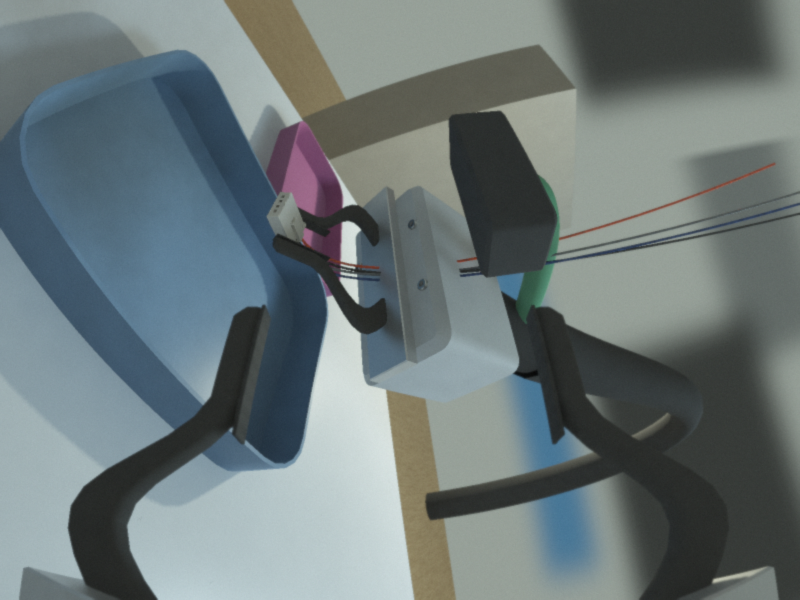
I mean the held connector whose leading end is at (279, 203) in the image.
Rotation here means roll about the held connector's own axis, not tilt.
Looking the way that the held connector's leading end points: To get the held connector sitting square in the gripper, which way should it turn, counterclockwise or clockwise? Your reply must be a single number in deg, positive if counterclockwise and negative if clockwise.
-17
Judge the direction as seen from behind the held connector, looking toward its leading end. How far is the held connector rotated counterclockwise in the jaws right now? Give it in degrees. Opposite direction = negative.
17
